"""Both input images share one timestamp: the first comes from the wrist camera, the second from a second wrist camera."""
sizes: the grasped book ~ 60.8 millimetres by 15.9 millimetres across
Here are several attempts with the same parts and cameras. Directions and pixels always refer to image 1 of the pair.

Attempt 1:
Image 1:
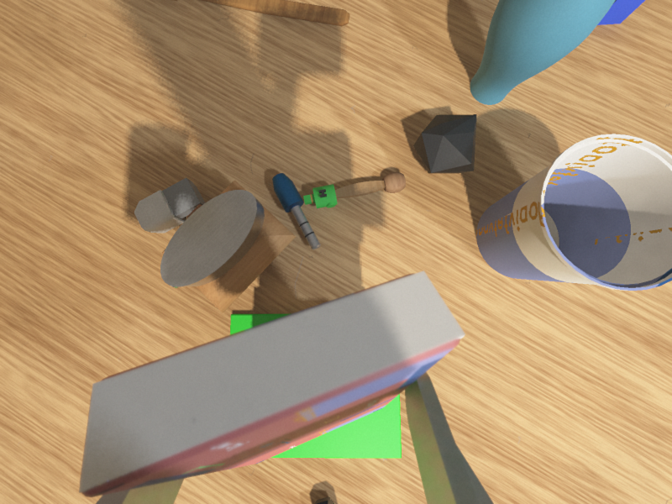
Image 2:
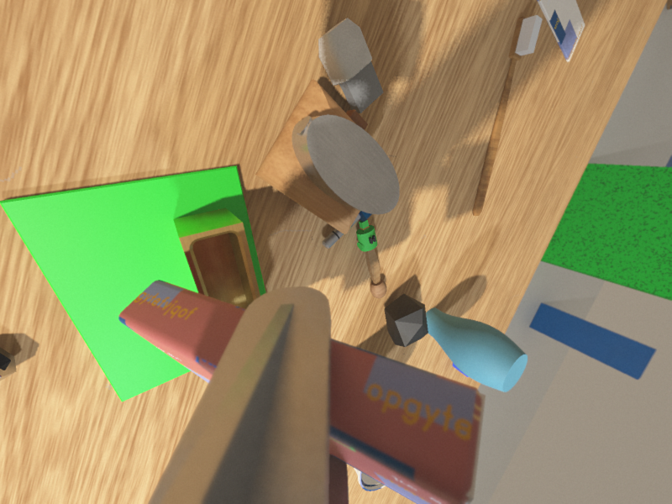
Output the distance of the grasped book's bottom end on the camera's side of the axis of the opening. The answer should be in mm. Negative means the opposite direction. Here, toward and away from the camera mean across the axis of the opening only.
-16.9
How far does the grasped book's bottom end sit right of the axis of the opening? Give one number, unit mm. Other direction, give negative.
8.8
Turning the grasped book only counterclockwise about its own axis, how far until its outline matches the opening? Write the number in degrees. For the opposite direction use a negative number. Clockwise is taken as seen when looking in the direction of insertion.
-20
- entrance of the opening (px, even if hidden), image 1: x=310, y=365

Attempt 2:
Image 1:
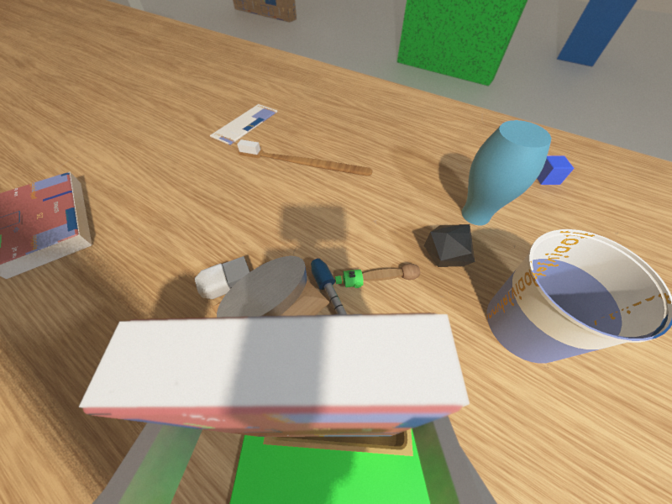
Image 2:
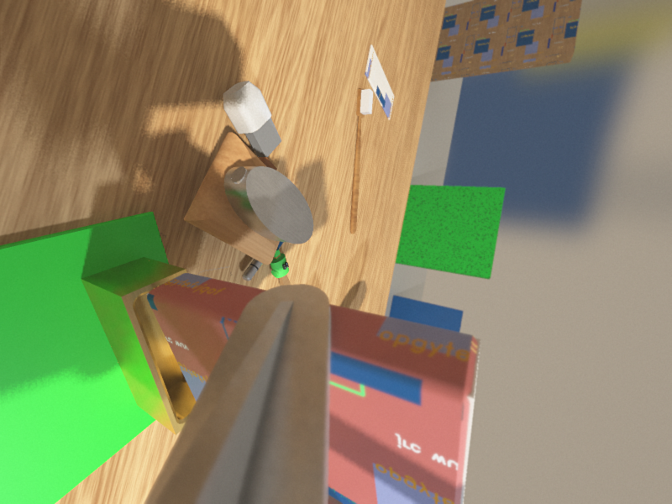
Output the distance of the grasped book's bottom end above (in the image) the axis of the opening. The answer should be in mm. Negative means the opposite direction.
1.2
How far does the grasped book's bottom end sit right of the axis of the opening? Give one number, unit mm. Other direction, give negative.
-6.8
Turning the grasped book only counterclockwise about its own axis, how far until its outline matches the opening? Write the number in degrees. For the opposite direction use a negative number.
-4
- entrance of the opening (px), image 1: x=338, y=420

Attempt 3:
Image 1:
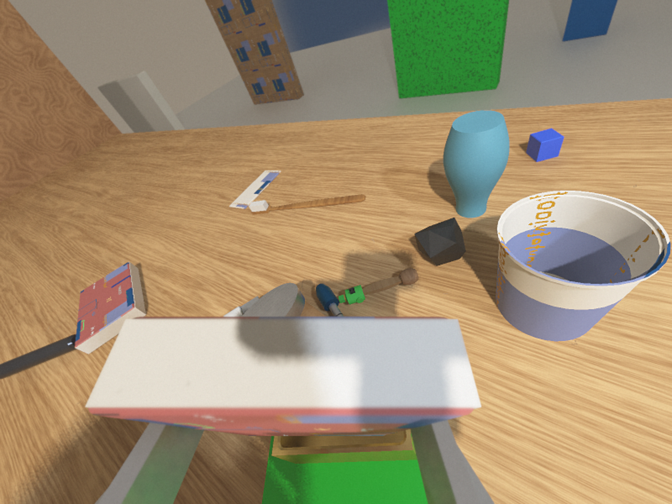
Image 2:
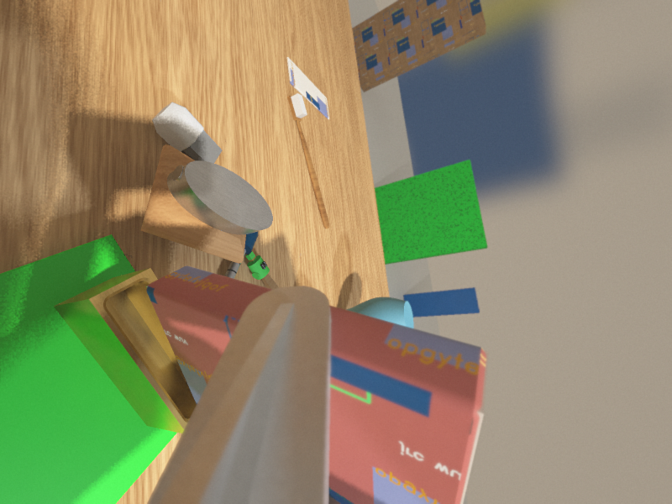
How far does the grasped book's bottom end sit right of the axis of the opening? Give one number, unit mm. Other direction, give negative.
-4.3
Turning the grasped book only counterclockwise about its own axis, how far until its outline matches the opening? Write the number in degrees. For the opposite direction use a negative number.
1
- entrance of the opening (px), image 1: x=338, y=424

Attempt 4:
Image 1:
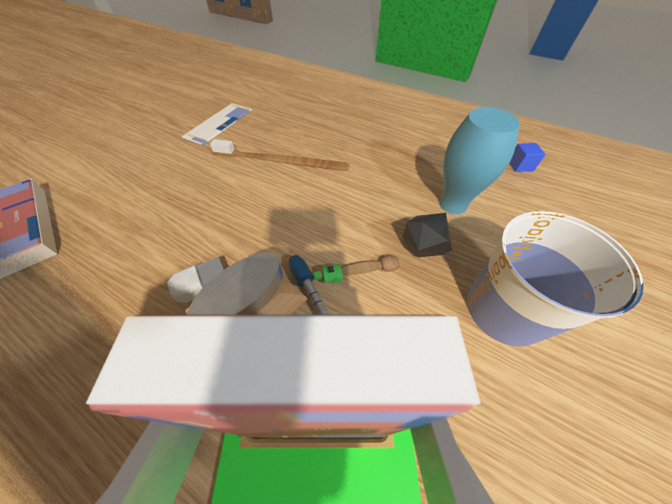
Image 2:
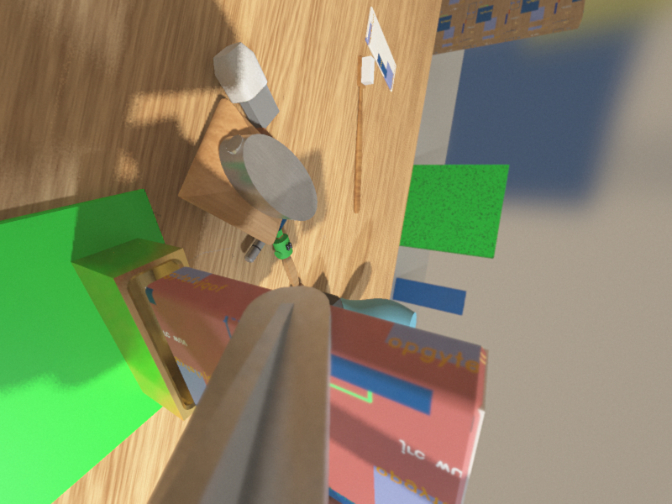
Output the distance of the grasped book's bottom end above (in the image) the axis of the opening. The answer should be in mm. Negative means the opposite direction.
0.0
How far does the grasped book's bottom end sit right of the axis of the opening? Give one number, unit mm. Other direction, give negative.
0.0
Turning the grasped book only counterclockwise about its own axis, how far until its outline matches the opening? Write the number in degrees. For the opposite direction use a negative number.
0
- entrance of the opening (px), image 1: x=317, y=417
